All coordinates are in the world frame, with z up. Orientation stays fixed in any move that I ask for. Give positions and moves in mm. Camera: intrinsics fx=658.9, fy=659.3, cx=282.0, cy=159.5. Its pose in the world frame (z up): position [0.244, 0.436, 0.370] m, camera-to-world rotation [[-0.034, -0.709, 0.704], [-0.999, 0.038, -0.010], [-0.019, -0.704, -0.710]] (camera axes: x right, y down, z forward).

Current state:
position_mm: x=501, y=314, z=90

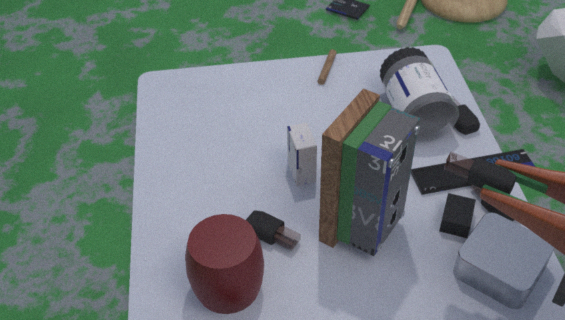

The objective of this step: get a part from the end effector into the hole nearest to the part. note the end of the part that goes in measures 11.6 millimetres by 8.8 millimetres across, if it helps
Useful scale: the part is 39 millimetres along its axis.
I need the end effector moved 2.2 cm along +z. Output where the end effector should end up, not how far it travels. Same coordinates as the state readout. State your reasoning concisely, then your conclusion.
Now at x=501, y=314, z=90
Move by x=0, y=0, z=22
x: 501 + 0 = 501
y: 314 + 0 = 314
z: 90 + 22 = 112
Answer: x=501, y=314, z=112
